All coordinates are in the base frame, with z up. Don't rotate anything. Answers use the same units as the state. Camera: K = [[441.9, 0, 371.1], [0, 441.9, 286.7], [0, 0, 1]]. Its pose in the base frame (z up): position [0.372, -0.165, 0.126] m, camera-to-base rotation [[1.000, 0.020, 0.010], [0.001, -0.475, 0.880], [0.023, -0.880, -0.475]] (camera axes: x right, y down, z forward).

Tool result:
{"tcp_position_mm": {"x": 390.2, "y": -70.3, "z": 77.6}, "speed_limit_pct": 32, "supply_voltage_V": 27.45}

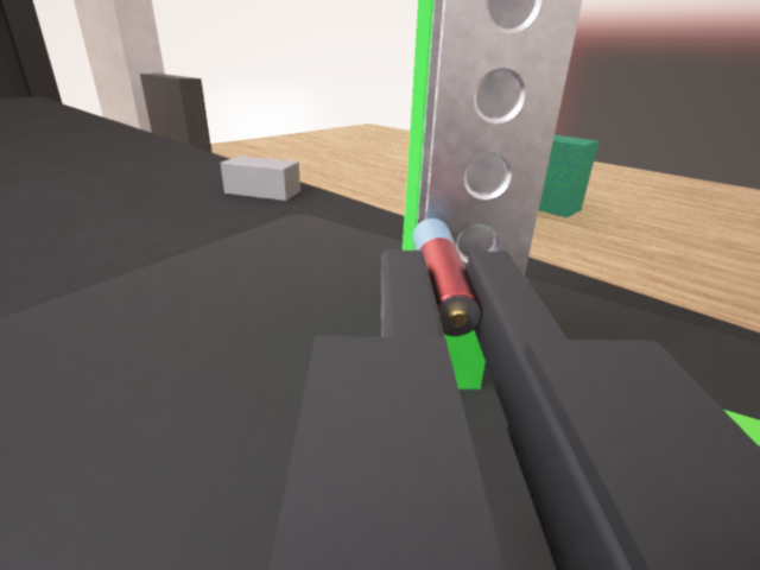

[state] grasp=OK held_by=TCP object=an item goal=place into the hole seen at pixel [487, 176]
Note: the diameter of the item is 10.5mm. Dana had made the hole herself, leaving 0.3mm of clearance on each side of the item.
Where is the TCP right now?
{"x": 390.2, "y": -70.3, "z": 77.6}
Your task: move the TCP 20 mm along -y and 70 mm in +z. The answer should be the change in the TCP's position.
{"x": 0.0, "y": -20.0, "z": 70.0}
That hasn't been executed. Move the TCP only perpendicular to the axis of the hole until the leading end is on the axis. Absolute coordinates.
{"x": 404.1, "y": -70.3, "z": 95.0}
